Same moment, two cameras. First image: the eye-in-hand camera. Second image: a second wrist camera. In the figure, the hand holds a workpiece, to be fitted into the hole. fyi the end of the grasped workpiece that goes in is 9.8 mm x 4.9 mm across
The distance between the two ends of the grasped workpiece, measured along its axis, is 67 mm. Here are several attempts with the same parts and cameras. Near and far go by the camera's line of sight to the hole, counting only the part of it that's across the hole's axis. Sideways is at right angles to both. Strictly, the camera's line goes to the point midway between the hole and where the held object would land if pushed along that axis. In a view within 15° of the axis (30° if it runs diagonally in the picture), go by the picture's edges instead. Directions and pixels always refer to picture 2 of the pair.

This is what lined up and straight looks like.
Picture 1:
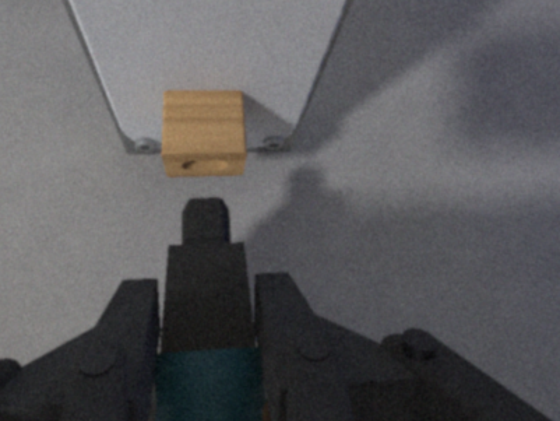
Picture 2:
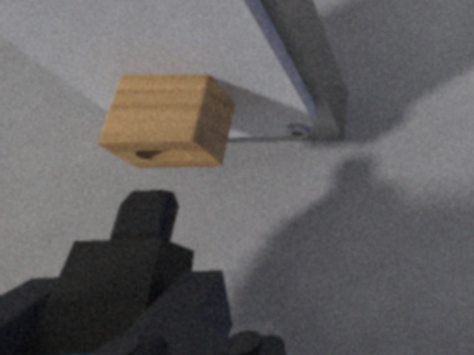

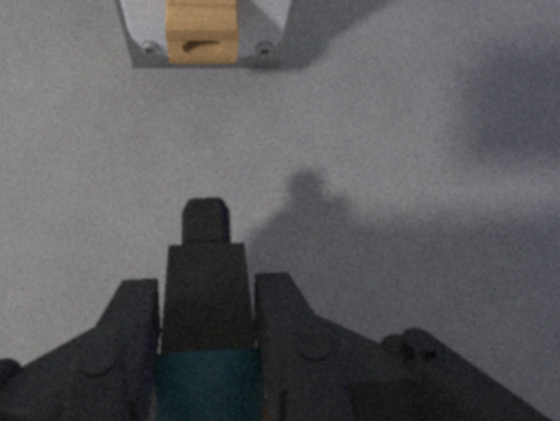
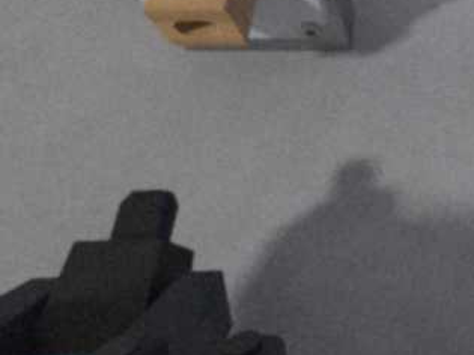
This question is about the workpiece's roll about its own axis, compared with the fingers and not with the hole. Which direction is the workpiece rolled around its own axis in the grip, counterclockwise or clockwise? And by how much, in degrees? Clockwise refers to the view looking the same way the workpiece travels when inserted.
0.0°
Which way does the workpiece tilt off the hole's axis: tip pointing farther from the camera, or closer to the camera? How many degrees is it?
0.0°
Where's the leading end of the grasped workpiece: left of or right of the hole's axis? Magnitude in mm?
0.0 mm
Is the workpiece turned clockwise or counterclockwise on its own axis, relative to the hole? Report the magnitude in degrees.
0.0°
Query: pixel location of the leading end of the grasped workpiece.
[153, 193]
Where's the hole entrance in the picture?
[198, 28]

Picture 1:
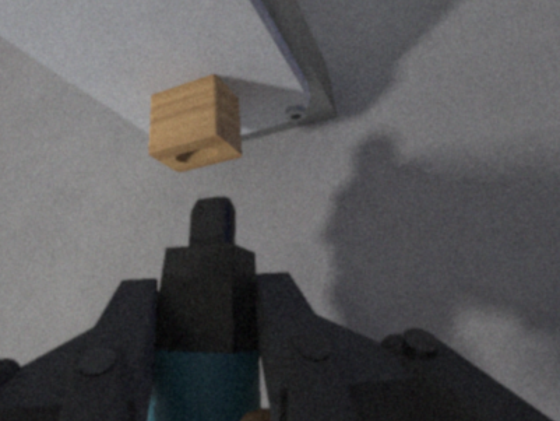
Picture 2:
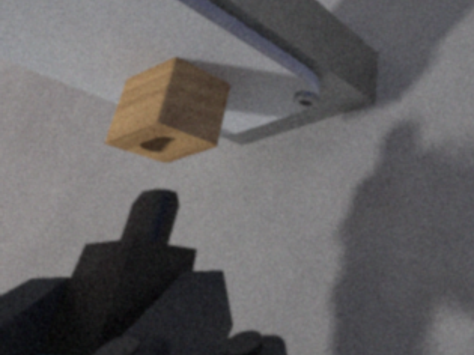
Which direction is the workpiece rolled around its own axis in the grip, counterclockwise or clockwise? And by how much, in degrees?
28.6° counterclockwise
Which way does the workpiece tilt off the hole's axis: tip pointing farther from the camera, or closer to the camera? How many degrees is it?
3.9° closer
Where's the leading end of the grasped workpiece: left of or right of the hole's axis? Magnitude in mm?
1.7 mm right
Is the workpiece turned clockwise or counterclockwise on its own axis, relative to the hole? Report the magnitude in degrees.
0.9° clockwise
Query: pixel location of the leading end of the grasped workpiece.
[159, 192]
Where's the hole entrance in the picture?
[162, 144]

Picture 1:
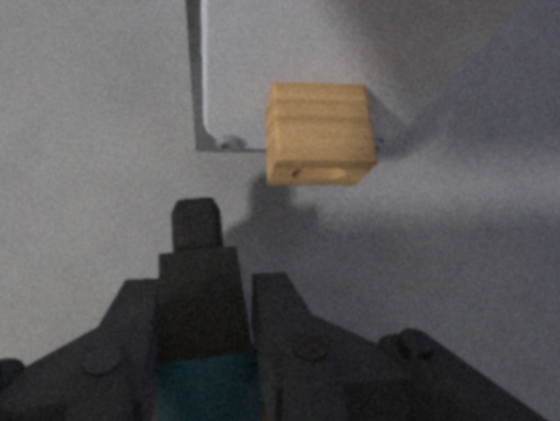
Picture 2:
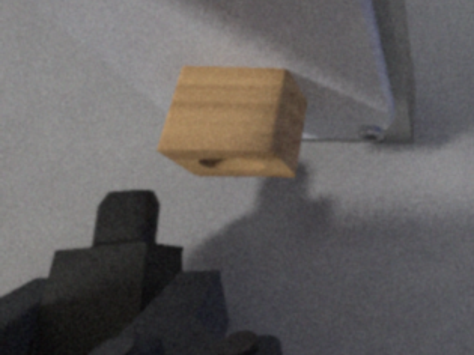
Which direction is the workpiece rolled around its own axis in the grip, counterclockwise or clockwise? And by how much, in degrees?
0.0°
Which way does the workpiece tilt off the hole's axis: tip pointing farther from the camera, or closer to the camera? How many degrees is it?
2.5° closer
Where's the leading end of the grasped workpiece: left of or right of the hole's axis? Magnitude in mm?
13.1 mm left
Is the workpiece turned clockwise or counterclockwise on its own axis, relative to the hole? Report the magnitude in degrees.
0.0°
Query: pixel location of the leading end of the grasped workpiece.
[131, 192]
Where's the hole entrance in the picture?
[231, 164]

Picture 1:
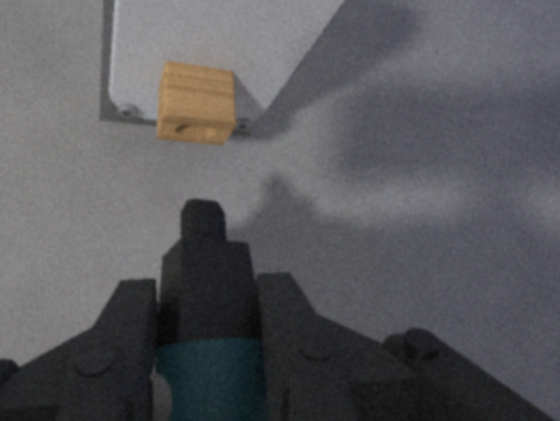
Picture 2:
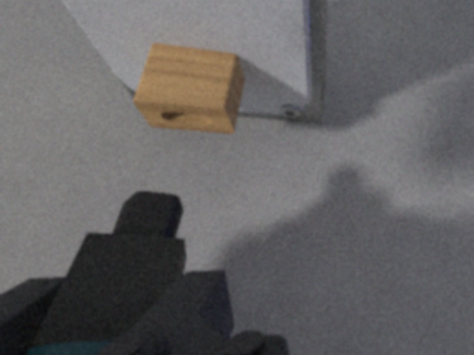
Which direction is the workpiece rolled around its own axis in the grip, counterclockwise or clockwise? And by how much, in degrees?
23.6° clockwise
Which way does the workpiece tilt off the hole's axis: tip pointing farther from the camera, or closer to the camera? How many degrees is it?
6.8° farther
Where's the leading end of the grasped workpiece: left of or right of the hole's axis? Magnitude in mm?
1.5 mm left
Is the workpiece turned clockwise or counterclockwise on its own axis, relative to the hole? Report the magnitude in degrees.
9.6° clockwise
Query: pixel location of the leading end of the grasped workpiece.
[157, 196]
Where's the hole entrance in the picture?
[187, 118]
